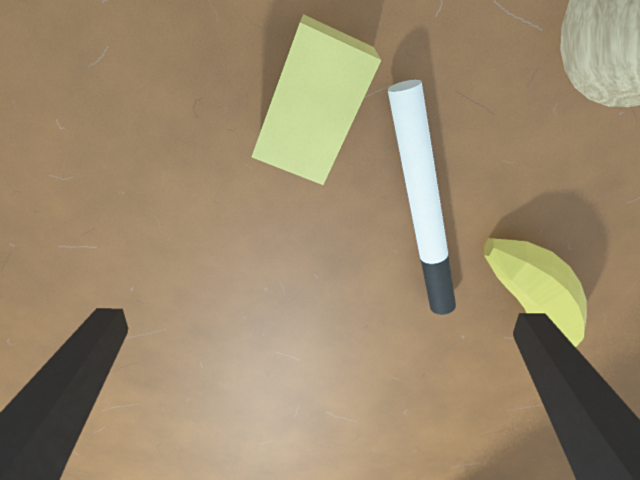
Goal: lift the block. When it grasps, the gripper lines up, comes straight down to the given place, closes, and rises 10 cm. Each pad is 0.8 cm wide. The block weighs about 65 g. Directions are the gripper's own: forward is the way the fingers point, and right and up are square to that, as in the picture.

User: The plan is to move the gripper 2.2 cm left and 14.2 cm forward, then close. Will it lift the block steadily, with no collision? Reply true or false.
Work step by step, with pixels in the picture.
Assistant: Open fingertips: (188, 128) and (369, 129)
Their height above the table: 0.7 cm
Way in: clear.
The fingers overlap it by 2.6 cm from their tips.
Width at the pads: 4.3 cm
Once gripped, the pads press on it about 10° from head-on.
Weight: about 65 g
Center of mass: (313, 101), 1.8 cm horizontally from the middle of where it's gripped
The pads can hold that.
Answer: true

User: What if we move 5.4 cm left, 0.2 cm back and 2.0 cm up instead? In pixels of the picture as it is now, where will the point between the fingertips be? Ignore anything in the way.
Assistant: (59, 249)

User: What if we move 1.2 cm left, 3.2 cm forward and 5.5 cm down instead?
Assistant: (287, 374)

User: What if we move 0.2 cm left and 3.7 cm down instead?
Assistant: (313, 422)

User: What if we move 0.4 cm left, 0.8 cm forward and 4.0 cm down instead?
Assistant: (305, 404)
